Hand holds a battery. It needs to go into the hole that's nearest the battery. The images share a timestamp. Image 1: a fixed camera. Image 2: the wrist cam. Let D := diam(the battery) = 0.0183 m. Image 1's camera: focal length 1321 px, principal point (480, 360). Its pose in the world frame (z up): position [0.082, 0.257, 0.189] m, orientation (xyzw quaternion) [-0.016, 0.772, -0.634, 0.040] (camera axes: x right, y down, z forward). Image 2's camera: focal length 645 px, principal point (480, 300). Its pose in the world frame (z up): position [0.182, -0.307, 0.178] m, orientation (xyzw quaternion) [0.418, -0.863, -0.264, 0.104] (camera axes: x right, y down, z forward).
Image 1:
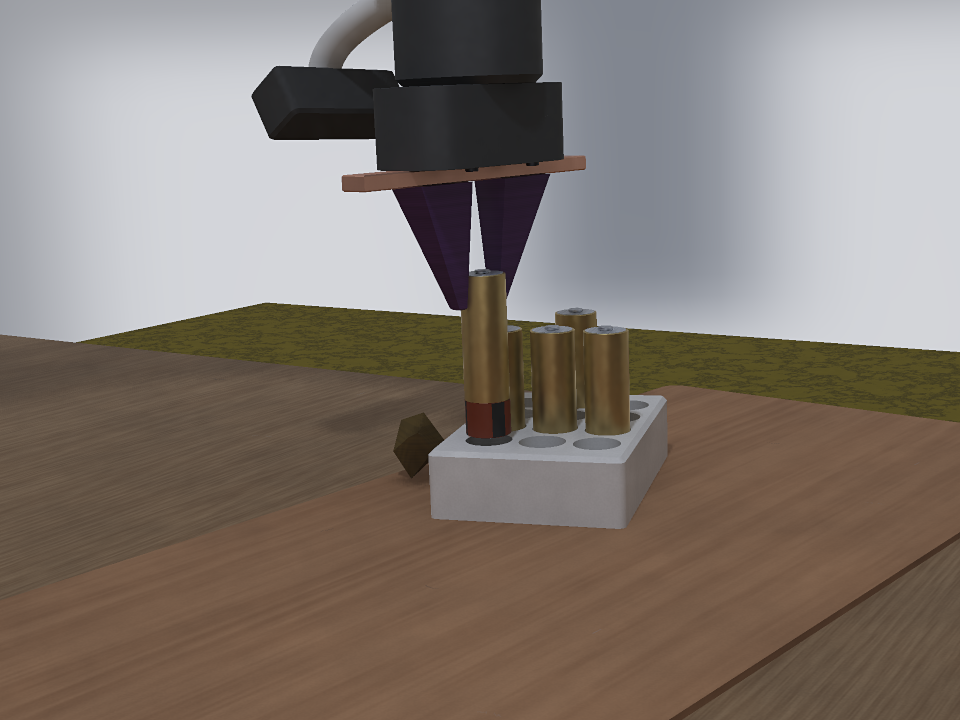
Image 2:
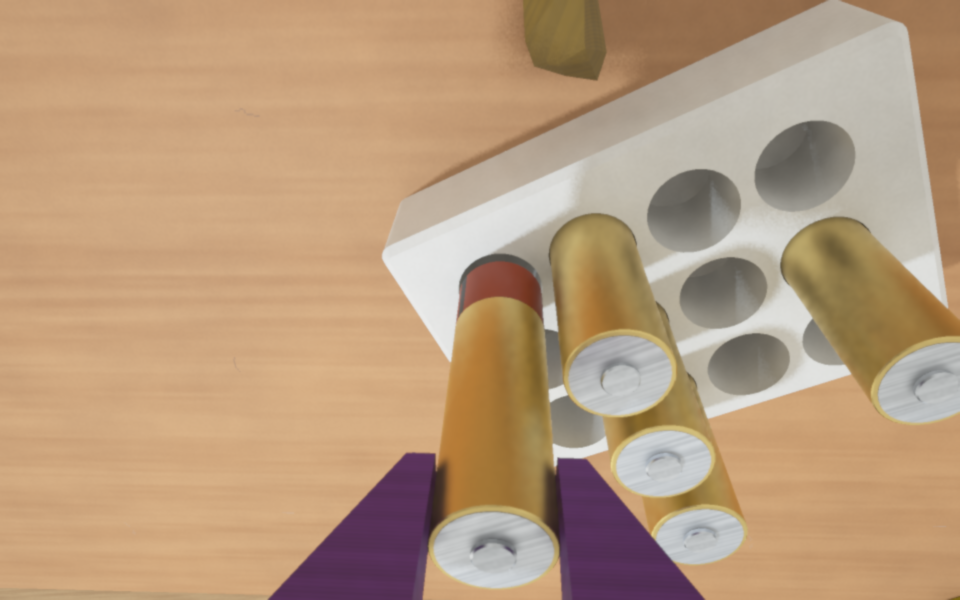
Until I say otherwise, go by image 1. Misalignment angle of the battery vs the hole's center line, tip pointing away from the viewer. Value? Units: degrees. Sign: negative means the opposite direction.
0
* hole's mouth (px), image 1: (489, 439)
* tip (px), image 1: (488, 433)
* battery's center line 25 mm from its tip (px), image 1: (486, 372)
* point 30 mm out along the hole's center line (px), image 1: (486, 366)
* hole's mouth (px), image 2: (500, 290)
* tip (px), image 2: (500, 296)
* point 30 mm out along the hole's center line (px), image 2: (497, 375)
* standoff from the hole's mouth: 2.7 mm
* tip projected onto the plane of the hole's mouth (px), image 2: (500, 290)
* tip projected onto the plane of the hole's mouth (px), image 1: (489, 439)
